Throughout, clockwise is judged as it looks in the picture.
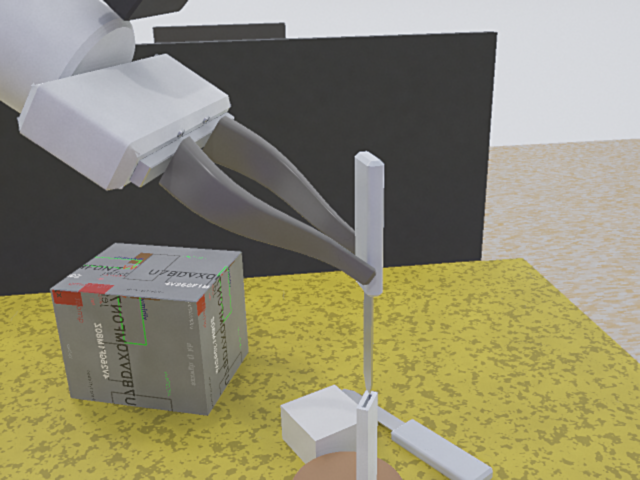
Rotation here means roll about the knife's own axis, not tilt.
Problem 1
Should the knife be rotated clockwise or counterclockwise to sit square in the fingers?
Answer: Clockwise

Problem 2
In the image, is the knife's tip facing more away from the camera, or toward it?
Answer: Away
